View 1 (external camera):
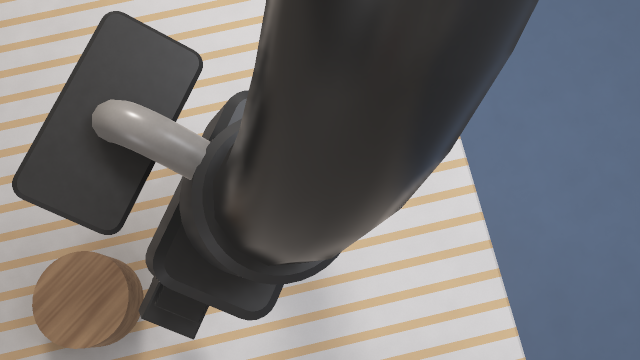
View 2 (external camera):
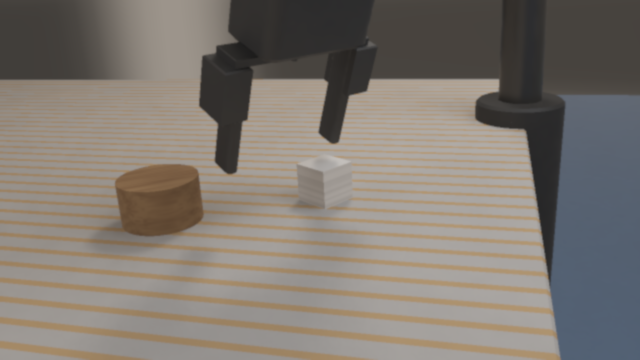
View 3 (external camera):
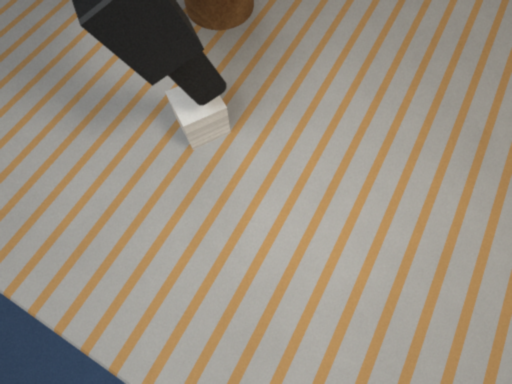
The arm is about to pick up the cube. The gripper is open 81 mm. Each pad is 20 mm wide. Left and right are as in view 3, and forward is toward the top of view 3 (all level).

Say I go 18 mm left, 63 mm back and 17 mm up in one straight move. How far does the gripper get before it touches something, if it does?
All the way
